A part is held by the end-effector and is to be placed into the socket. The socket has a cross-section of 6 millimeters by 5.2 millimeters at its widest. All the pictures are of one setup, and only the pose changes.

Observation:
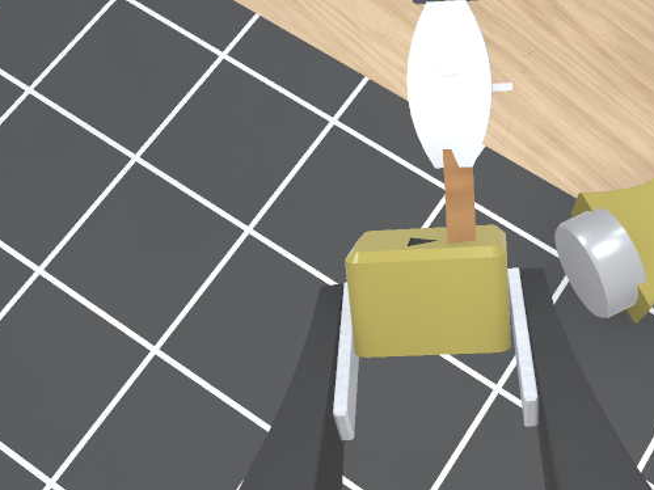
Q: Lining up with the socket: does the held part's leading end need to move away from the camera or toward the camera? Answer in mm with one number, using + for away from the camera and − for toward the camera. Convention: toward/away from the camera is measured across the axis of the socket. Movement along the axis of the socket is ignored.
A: +2.0
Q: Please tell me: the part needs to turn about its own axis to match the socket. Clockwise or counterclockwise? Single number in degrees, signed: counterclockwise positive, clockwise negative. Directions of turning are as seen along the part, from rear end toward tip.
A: +2
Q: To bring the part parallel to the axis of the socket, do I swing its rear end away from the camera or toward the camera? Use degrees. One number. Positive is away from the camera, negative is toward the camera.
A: -1
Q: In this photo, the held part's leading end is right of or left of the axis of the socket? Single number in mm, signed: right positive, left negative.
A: +6.6

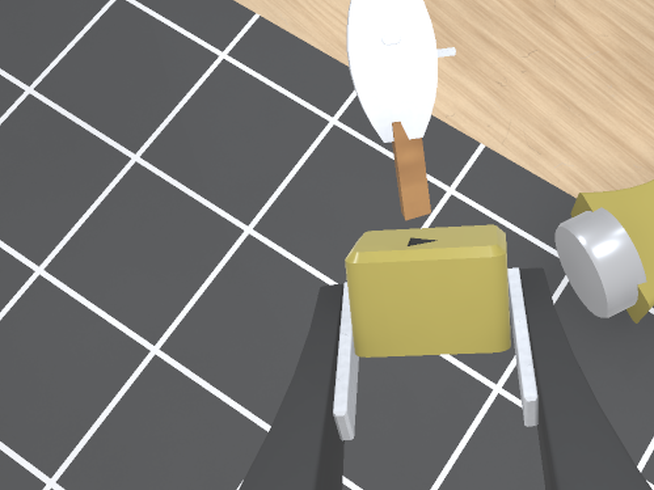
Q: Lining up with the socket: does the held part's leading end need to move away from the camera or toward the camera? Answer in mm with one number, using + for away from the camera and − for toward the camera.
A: +5.3
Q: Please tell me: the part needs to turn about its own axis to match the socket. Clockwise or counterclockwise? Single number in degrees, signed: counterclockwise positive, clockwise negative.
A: -13
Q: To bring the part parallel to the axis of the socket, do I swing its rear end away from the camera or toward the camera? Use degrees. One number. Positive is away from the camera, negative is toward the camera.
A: +1
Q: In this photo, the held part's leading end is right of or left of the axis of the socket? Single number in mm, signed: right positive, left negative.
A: -0.7

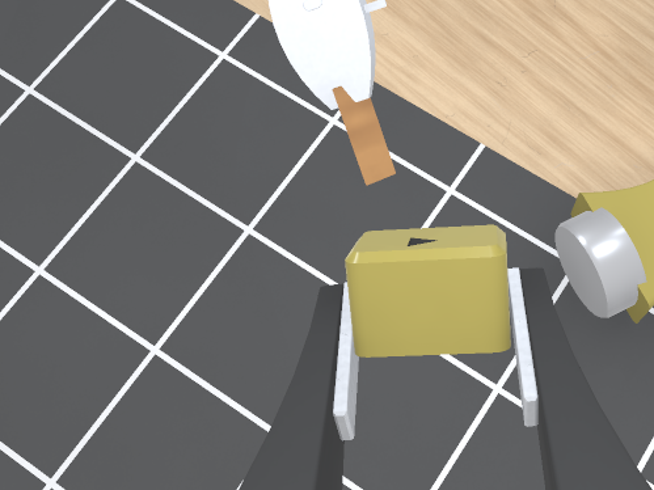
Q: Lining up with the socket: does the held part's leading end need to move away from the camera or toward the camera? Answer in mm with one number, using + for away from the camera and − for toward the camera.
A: +6.2
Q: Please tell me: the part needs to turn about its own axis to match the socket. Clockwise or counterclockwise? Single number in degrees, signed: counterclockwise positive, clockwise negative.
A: +2
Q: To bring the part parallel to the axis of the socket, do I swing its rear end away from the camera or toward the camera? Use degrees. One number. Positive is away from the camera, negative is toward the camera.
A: +2
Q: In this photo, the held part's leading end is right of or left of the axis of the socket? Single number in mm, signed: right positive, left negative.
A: -5.8

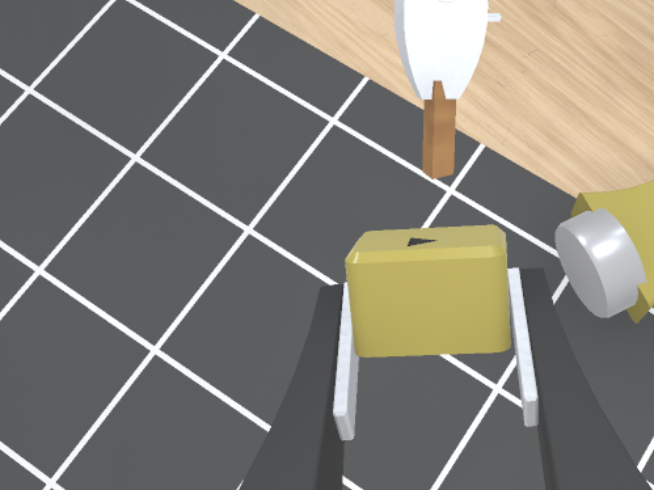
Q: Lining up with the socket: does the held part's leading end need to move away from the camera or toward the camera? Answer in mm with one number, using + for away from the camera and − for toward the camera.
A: +2.4
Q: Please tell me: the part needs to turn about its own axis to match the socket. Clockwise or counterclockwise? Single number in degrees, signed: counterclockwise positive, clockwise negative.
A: -22
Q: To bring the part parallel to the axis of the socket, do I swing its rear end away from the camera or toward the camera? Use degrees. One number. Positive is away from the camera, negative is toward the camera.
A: +4
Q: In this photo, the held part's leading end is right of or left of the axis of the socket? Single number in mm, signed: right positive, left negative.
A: +3.6

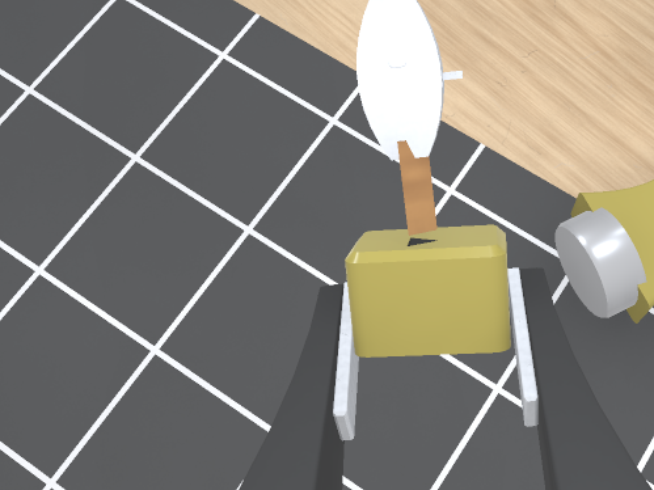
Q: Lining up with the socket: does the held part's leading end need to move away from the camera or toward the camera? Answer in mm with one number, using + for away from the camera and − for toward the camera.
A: +1.4
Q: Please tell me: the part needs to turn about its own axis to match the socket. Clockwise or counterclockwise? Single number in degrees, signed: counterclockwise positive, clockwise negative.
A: 0
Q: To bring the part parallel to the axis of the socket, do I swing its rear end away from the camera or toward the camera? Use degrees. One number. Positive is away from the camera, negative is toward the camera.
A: -1
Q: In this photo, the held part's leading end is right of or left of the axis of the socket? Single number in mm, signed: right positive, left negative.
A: +0.2

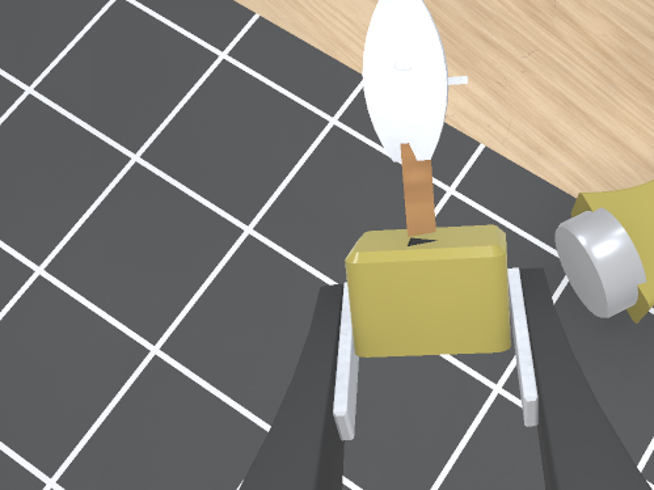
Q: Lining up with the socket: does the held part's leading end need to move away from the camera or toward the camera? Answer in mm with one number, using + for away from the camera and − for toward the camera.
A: 0.0
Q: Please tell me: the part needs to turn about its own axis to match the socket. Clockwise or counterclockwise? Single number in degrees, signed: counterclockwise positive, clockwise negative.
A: 0
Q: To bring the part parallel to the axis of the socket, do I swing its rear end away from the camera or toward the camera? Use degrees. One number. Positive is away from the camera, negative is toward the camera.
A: 0
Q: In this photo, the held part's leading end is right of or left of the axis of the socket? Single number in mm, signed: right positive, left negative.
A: 0.0
